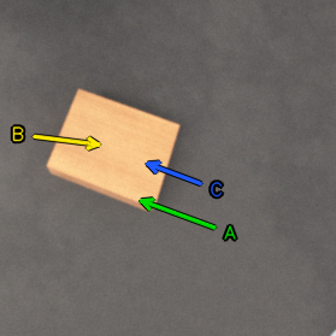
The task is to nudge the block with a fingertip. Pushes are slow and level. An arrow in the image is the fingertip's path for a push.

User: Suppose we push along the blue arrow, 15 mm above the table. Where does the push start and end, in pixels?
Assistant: From [200, 183] to [148, 163]

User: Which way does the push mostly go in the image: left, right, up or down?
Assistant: left

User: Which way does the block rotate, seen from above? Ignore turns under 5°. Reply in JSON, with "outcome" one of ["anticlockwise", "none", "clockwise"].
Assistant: {"outcome": "none"}
